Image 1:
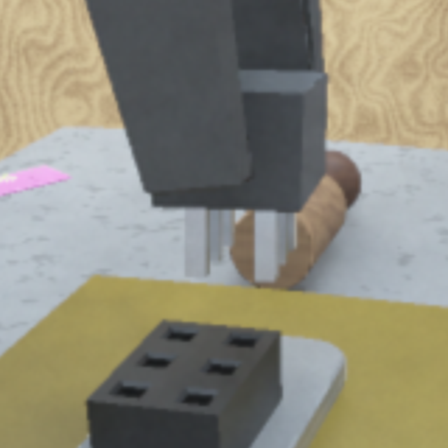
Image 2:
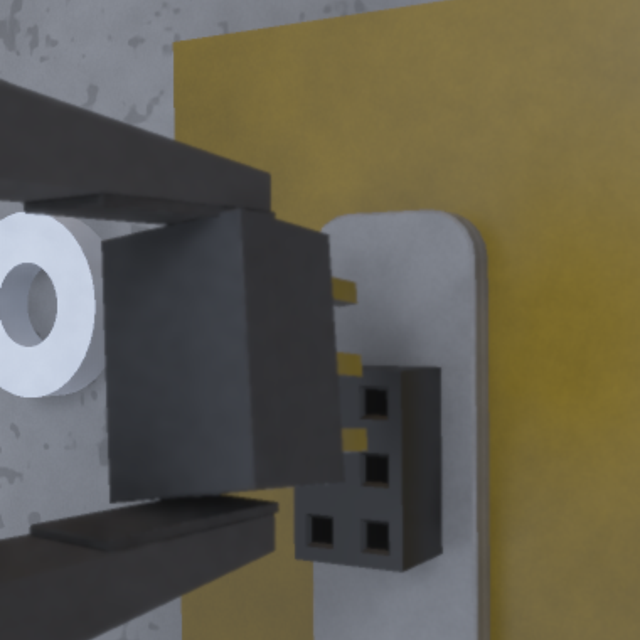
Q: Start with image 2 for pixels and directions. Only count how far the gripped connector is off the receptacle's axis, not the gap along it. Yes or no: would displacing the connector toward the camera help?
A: No

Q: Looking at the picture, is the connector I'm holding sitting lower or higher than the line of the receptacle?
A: higher

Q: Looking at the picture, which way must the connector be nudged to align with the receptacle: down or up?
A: Down

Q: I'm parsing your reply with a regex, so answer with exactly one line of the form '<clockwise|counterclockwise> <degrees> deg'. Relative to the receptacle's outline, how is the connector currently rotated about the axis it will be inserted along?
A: counterclockwise 8 deg

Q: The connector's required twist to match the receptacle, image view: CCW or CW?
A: CW

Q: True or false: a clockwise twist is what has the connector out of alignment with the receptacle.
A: False

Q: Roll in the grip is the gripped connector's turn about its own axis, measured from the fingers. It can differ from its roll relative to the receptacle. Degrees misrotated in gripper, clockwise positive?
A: -8°

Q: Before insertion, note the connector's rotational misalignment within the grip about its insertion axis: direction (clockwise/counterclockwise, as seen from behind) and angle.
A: Counterclockwise, 8°

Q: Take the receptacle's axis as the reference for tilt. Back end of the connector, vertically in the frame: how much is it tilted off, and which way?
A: 6°, up

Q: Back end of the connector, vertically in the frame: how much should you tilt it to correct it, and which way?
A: 6°, down
